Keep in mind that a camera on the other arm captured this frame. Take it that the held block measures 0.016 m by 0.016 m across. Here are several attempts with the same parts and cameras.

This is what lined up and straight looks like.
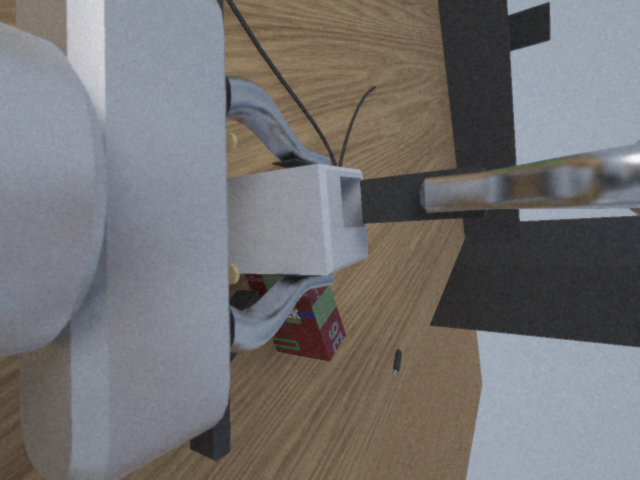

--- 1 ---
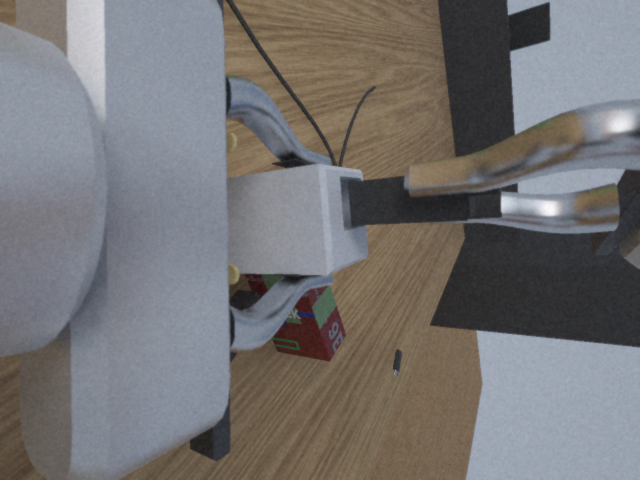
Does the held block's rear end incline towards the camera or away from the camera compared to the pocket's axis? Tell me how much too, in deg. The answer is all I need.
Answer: 1 degree towards
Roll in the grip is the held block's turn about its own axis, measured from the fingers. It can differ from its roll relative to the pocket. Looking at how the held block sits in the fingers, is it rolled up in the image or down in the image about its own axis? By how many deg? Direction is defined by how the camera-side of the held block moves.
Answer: 25 degrees down
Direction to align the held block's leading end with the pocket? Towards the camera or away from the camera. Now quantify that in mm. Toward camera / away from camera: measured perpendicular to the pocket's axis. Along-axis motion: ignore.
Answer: 1.8 mm away
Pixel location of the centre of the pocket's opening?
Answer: (353, 203)
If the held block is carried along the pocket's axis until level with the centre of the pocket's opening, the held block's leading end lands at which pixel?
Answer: (351, 203)
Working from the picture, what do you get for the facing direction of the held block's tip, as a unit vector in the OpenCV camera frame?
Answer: [-0.86, 0.02, 0.50]
